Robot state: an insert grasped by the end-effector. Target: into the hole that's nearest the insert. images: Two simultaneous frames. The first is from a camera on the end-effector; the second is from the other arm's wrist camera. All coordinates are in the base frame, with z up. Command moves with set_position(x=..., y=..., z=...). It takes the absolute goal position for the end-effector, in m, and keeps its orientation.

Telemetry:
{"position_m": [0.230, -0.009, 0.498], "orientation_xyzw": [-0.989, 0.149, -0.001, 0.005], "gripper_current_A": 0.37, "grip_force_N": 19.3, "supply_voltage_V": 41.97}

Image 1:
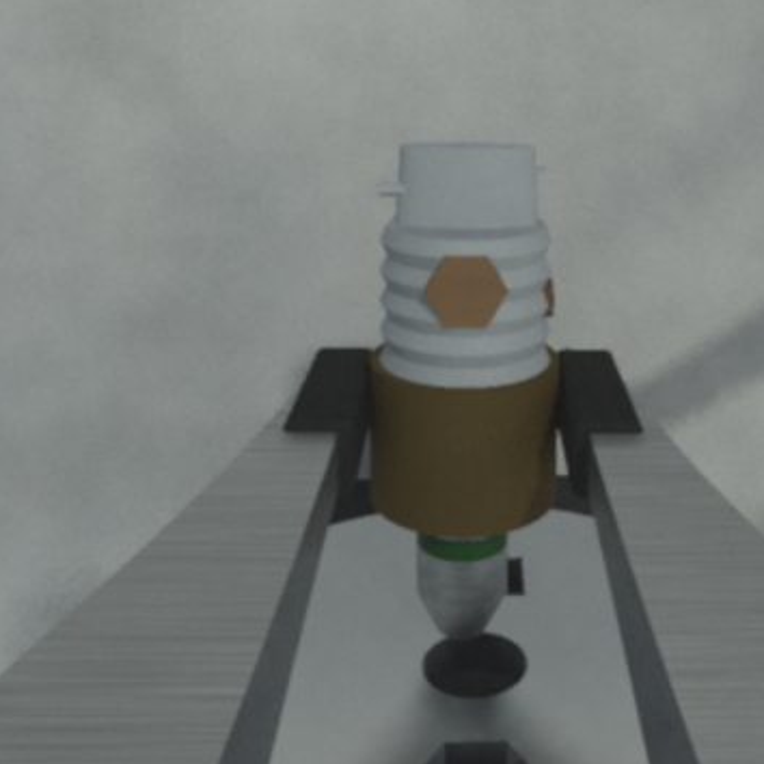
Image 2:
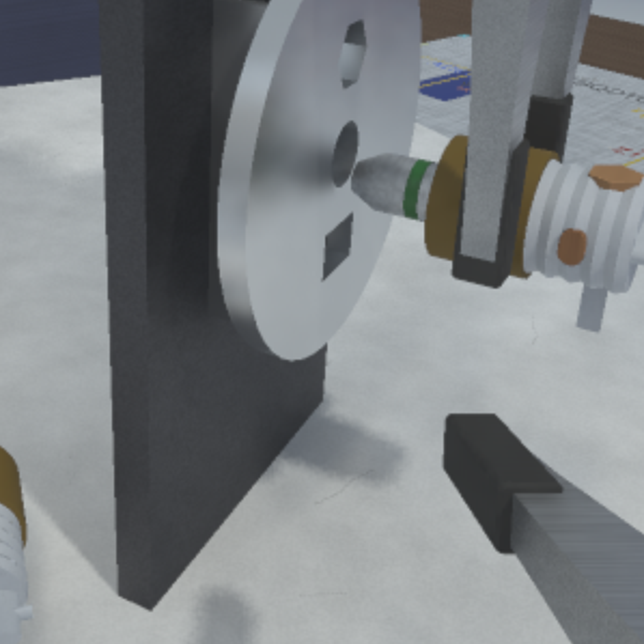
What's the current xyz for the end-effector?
[0.230, -0.009, 0.498]

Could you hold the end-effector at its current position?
set_position(x=0.230, y=-0.009, z=0.498)

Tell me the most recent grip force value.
19.3 N
